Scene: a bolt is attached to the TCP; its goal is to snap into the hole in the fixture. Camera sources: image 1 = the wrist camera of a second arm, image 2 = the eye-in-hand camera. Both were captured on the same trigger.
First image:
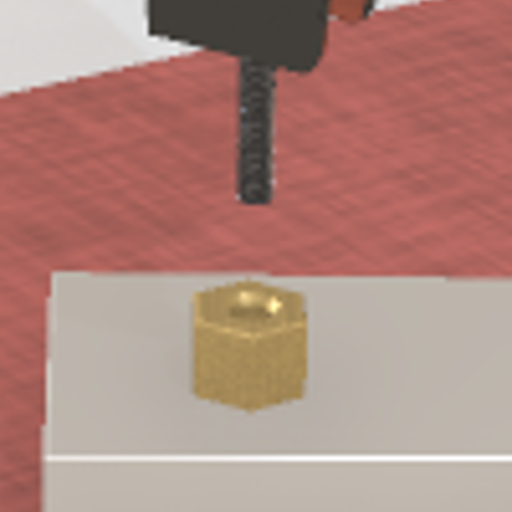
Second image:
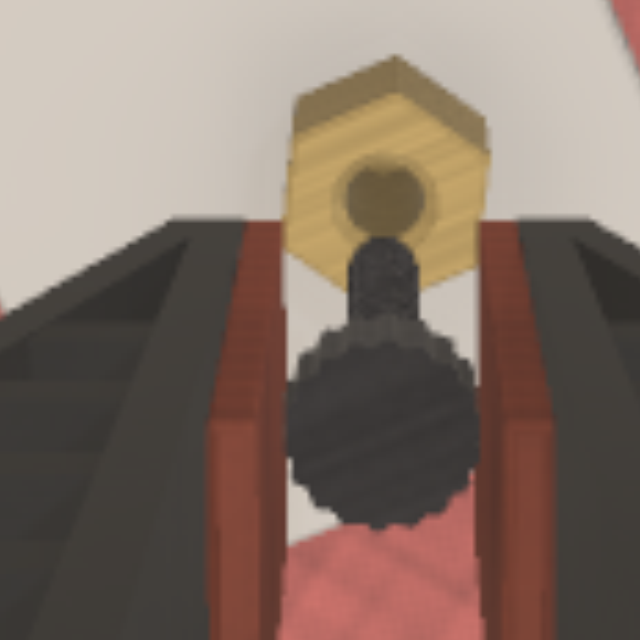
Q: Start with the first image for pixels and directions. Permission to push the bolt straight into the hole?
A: Yes. It's lined up and straight, so guide it straight in.
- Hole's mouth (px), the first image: [249, 306]
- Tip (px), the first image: [254, 198]
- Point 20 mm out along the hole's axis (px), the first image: [252, 136]
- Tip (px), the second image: [383, 268]
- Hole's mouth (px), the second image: [384, 204]
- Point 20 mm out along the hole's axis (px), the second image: [384, 316]
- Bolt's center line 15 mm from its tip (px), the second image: [383, 362]
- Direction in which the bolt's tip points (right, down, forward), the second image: [0.00, -0.24, 0.97]
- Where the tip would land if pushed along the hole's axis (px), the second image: [383, 199]
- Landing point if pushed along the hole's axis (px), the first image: [252, 306]
